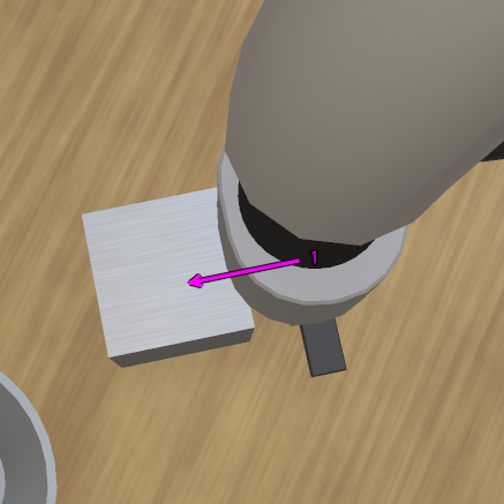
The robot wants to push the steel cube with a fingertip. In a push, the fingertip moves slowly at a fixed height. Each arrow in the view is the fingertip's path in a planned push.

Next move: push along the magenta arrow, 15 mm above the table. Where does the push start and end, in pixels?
From (297, 260) to (190, 282)

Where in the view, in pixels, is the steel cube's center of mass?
(170, 281)

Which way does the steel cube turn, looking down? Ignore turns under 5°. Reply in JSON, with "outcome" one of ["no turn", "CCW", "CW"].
{"outcome": "no turn"}
